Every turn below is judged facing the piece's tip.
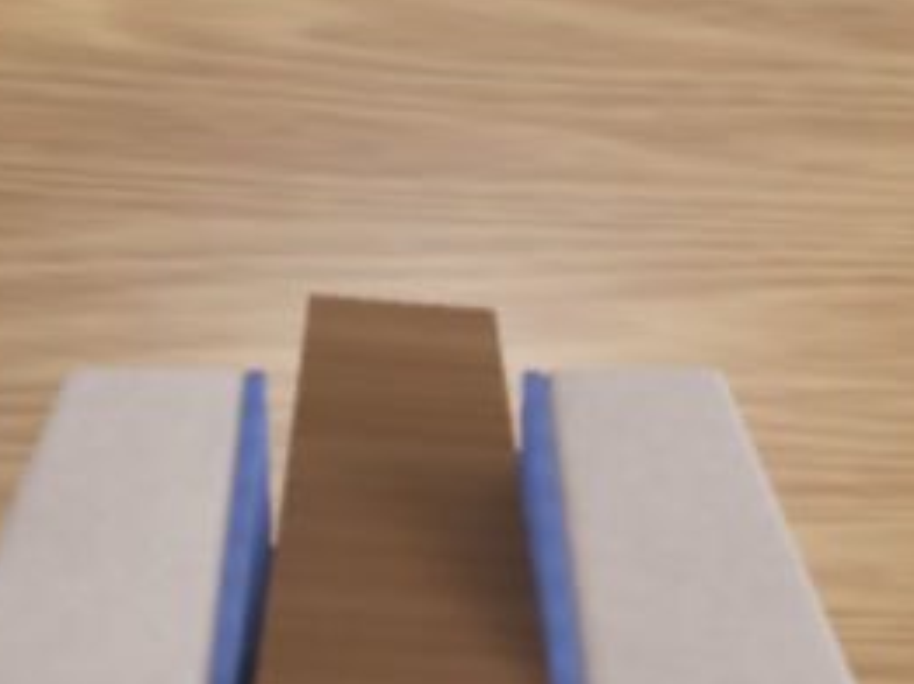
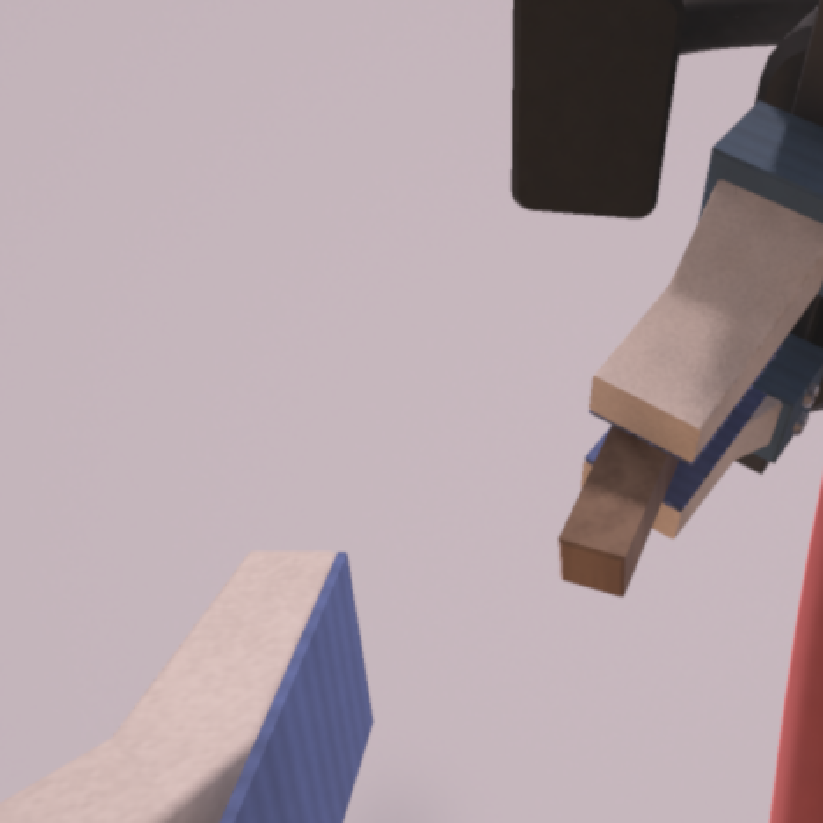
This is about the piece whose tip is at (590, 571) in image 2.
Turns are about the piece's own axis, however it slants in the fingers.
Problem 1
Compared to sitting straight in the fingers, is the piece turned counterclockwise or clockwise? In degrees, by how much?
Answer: Counterclockwise, 5°
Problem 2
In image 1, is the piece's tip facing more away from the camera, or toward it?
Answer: Away
